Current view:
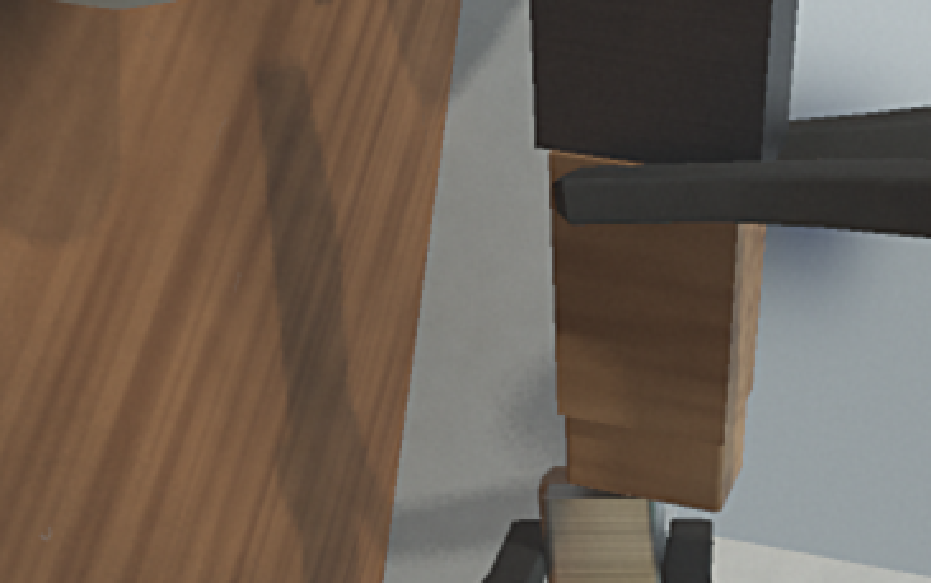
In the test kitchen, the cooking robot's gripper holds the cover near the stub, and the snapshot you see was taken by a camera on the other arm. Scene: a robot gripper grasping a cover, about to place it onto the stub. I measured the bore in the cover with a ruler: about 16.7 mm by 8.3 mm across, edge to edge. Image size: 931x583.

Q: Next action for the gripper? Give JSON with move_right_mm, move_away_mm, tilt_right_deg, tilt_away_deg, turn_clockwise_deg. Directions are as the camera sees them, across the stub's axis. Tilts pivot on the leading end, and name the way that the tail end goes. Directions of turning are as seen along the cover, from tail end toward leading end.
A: {"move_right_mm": -7.2, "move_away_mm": 3.5, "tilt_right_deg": -4, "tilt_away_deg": 5, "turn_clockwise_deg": -14}

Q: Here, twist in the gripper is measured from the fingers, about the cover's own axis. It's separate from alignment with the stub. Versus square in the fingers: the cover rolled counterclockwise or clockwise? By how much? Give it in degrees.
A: 0°

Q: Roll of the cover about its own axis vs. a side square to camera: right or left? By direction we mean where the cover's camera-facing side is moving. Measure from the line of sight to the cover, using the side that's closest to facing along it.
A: left

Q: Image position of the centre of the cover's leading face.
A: (655, 474)

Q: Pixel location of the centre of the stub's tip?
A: (599, 473)

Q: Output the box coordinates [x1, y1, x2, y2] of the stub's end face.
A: [547, 464, 651, 483]

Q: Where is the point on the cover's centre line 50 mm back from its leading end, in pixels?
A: (665, 81)

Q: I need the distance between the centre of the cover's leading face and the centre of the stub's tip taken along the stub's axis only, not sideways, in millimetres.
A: 1.3 mm

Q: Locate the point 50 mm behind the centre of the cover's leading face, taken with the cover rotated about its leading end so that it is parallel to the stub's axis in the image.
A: (634, 71)

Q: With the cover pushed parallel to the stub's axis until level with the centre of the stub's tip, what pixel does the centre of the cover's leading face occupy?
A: (656, 483)

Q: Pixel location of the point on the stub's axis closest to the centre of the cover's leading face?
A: (599, 465)
